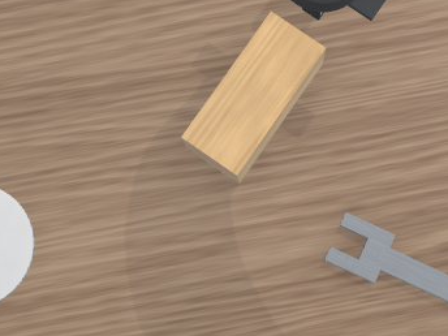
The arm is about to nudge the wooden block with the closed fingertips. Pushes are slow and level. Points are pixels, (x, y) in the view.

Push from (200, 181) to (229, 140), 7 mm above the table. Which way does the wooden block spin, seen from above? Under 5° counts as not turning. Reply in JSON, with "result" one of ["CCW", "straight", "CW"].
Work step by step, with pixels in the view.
In the view, it goes mostly up.
The center of mass is at (254, 99). Projected to the push's height, it's at (255, 104).
The push's line passes through the center of mass.
Pushing up, through the center of mass, slides it with almost no turn.
Answer: {"result": "straight"}
